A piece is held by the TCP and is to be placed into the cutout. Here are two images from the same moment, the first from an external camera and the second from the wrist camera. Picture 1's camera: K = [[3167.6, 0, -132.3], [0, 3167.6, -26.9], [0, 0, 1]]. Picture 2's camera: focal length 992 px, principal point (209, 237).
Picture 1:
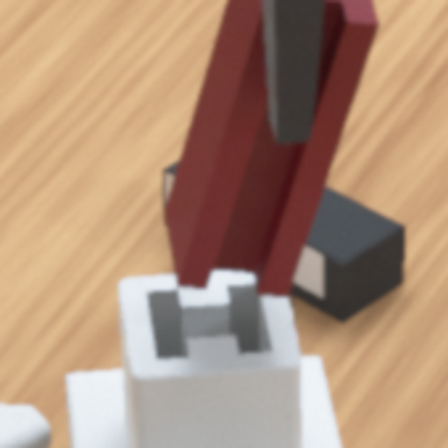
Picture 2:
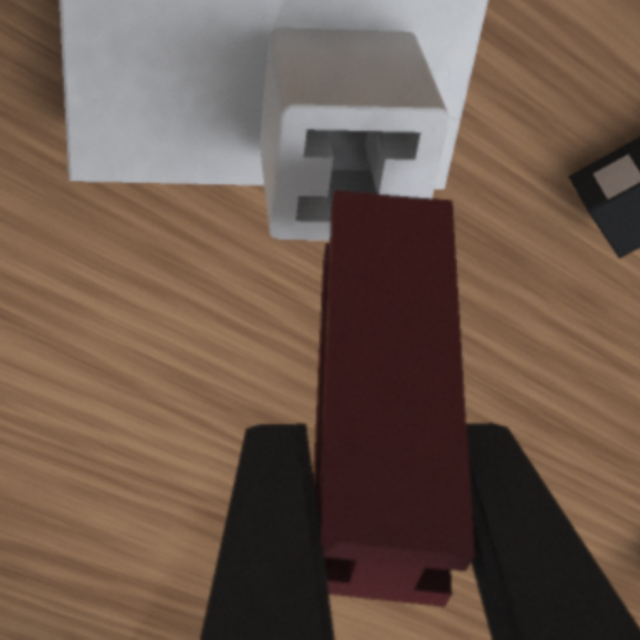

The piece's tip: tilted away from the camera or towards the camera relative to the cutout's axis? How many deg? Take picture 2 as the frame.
towards, 11°

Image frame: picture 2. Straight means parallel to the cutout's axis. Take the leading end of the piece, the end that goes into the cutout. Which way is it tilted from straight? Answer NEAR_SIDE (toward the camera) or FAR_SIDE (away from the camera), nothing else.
NEAR_SIDE

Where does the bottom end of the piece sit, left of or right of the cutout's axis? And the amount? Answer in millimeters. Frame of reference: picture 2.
right, 2 mm

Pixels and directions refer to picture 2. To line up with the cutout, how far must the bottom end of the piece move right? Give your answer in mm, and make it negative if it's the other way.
-2

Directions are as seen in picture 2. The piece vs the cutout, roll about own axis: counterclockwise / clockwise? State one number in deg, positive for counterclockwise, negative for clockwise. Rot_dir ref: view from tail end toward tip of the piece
2

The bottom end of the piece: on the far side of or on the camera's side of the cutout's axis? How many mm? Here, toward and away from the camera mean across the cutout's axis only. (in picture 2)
far side, 5 mm

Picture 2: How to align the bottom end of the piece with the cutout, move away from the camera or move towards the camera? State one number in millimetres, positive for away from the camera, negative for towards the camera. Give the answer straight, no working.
-5

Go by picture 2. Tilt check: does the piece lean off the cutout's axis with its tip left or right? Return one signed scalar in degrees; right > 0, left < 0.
11

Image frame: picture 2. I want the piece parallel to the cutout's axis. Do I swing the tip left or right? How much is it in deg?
left, 11°
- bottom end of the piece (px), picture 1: (224, 254)
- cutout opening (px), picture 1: (208, 320)
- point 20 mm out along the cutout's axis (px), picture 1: (205, 229)
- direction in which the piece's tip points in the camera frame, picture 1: [-0.17, 0.79, 0.59]
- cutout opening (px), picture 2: (356, 178)
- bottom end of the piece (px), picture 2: (384, 232)
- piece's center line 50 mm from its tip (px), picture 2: (385, 493)
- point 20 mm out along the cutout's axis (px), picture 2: (372, 244)
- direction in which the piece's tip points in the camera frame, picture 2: [0.11, -0.78, 0.62]
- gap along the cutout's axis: 12 mm
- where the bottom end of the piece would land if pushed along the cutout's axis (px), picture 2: (374, 194)
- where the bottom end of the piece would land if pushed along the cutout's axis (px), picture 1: (226, 306)
